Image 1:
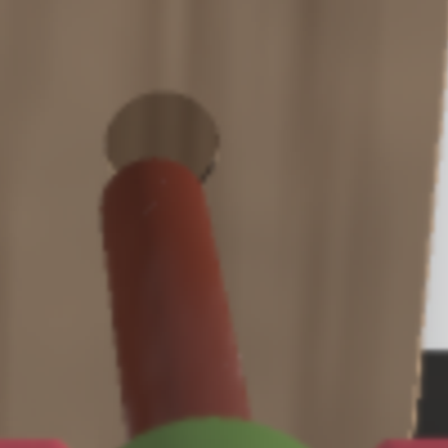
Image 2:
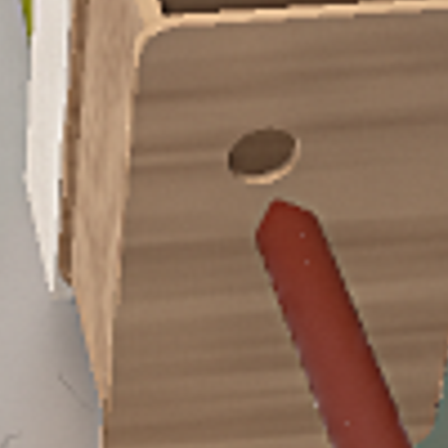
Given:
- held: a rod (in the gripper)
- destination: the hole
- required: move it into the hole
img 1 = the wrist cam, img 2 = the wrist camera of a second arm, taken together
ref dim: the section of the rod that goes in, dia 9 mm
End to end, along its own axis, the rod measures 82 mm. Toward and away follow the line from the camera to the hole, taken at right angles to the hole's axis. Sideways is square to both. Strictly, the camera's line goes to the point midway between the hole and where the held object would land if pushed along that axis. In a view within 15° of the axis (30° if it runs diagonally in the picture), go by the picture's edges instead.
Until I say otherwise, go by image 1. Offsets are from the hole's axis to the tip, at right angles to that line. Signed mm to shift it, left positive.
-1.4 mm
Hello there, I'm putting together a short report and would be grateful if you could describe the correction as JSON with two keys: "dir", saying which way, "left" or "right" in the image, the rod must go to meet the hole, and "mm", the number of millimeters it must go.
{"dir": "right", "mm": 1.4}
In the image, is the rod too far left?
Yes
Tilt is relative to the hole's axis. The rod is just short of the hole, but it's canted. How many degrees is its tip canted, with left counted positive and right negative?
+2°
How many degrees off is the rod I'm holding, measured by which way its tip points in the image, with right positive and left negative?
-2°
